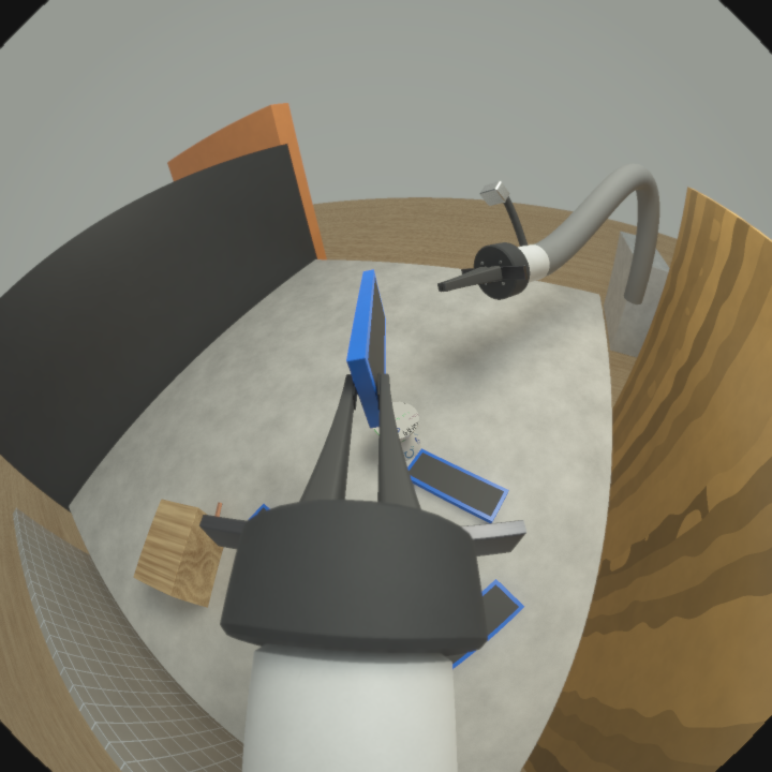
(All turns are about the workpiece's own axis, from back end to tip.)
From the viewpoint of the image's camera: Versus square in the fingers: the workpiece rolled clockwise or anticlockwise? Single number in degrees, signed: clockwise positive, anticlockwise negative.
-11
